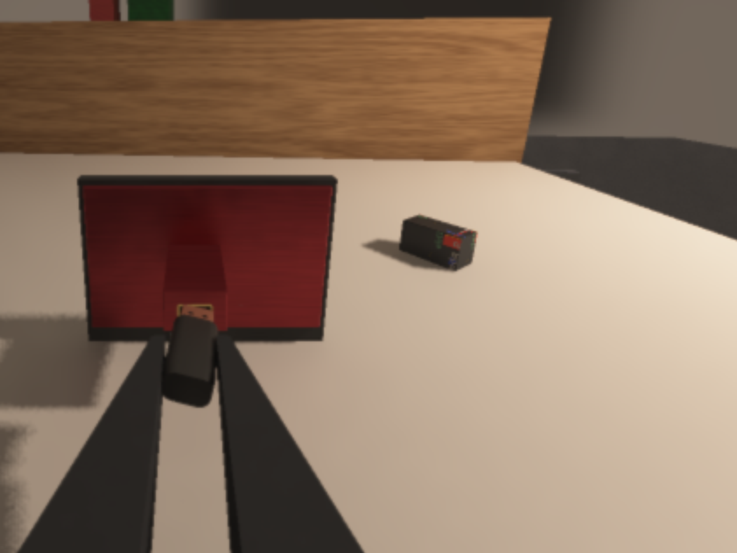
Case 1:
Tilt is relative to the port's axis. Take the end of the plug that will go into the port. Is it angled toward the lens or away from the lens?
Away from the lens
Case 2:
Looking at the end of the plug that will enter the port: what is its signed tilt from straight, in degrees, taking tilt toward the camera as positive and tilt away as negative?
-5°
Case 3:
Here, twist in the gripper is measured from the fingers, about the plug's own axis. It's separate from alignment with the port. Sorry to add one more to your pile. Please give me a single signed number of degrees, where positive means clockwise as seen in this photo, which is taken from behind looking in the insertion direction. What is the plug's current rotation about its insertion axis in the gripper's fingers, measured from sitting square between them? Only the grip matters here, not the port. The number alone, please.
13
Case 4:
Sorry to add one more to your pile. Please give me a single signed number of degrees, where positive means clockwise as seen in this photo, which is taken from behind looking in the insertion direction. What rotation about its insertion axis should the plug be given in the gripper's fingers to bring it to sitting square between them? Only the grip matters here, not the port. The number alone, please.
-13
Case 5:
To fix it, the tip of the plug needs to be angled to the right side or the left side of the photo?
It needs to be angled to the left side.
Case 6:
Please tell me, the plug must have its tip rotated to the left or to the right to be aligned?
To the left.
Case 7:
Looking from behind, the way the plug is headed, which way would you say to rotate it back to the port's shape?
Counterclockwise.
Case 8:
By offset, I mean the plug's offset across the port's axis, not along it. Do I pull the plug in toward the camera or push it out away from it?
Push it out away from the camera, 5 mm.
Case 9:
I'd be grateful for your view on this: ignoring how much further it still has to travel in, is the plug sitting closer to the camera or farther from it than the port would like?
closer
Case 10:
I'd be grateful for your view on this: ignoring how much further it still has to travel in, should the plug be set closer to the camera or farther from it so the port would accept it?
farther
